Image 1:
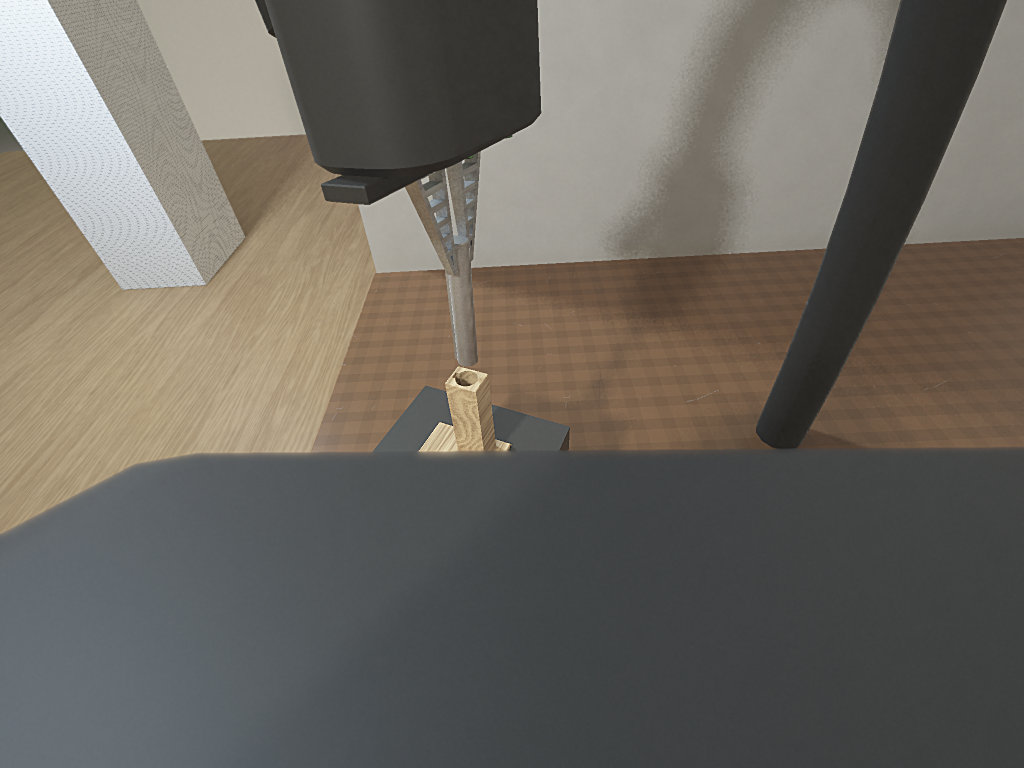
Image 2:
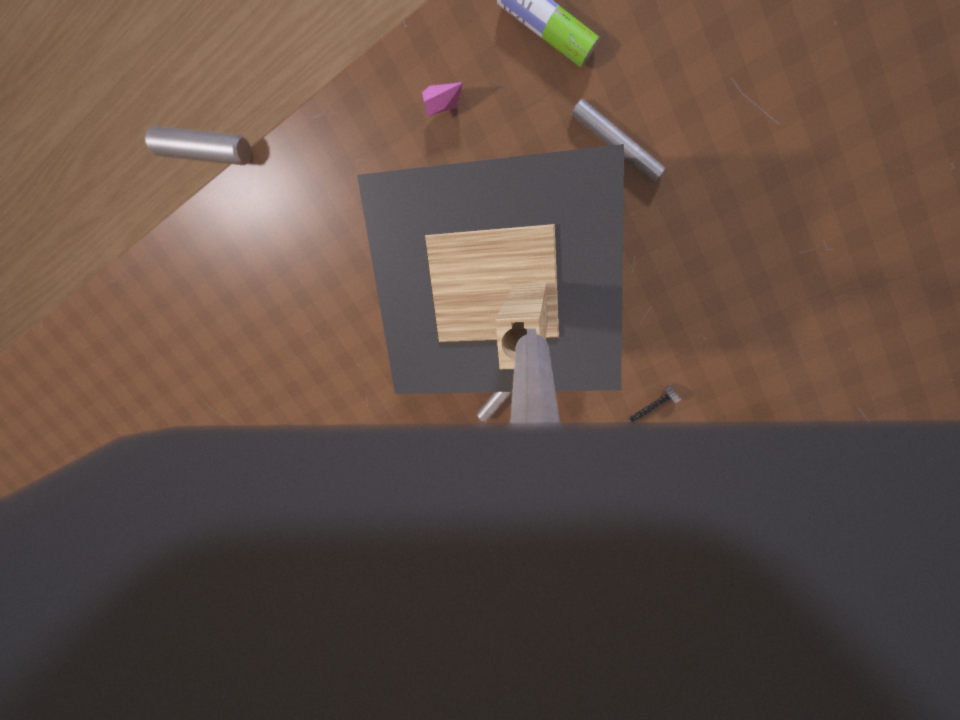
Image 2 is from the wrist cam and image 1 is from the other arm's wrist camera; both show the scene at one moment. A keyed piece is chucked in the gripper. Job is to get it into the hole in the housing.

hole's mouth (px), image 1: [466, 378]
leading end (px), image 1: [468, 361]
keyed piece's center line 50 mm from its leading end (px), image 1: [460, 280]
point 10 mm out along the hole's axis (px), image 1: [464, 365]
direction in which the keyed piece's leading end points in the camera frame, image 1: [0.02, 0.77, 0.63]
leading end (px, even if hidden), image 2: [532, 349]
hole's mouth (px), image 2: [519, 344]
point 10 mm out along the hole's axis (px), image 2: [516, 353]
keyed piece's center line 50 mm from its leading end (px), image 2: [534, 415]
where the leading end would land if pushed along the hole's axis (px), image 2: [533, 341]
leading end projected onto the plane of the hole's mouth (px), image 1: [469, 372]
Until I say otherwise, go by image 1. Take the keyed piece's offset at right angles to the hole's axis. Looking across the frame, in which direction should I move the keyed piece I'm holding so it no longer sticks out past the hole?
To the left.
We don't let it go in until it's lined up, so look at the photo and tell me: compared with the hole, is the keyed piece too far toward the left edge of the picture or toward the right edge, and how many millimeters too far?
Toward the right edge, 2.2 mm
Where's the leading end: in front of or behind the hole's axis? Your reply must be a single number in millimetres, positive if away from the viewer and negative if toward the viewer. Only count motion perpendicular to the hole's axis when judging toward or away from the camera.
5.0
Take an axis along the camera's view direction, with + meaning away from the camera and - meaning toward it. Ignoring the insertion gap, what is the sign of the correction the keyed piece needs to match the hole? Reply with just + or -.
-
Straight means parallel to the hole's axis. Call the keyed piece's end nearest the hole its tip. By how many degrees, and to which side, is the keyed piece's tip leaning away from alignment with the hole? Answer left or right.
2 degrees, left
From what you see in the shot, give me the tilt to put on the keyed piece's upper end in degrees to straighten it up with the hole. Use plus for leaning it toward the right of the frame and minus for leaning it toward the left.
-2°
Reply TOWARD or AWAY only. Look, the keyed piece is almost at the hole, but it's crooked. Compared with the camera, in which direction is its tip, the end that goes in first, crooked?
TOWARD
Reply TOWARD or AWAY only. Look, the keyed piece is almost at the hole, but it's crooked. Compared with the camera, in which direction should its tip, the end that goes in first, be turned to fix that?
AWAY
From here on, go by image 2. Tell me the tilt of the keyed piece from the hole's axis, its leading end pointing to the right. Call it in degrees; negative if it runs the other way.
-4
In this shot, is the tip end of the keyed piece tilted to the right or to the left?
It's tilted to the left.
